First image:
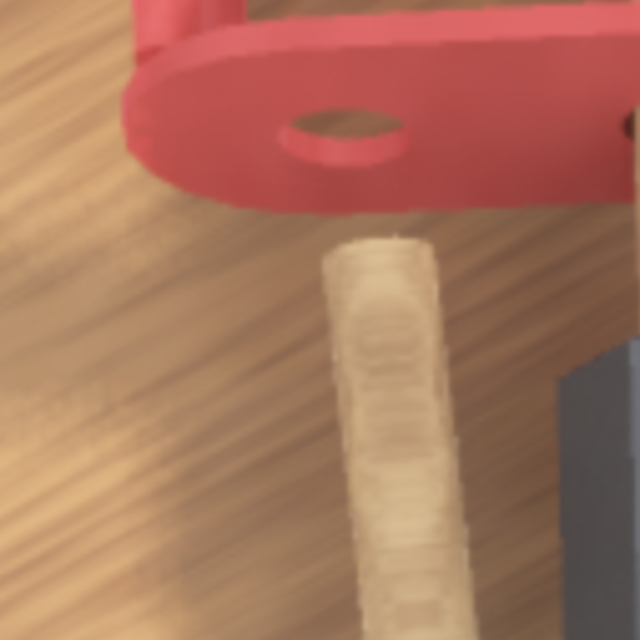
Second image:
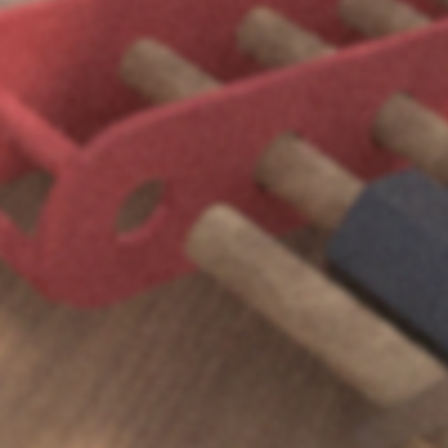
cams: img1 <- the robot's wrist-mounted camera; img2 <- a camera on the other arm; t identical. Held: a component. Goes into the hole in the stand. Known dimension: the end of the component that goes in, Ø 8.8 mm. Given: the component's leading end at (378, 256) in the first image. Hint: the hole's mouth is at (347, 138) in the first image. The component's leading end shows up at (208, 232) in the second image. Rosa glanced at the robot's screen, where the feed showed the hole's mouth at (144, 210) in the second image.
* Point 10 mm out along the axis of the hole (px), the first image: (349, 261)
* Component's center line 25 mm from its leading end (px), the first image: (414, 574)
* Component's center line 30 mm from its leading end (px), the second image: (373, 358)
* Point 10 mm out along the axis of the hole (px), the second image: (190, 247)
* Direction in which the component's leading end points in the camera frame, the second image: [-0.65, -0.58, 0.50]
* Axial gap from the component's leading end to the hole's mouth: 0.0104 m
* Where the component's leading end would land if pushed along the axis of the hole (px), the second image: (159, 194)
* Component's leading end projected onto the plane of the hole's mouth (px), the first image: (375, 126)

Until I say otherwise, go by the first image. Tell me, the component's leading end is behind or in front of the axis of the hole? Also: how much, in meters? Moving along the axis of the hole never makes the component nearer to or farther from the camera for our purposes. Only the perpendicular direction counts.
In front, 0.0022 m

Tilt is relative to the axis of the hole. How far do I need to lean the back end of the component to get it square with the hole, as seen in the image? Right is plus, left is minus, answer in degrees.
-5°

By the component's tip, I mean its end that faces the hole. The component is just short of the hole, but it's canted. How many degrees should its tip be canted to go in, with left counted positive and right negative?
-5°

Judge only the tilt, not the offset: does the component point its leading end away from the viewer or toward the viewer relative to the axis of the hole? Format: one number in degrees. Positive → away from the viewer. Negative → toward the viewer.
-2
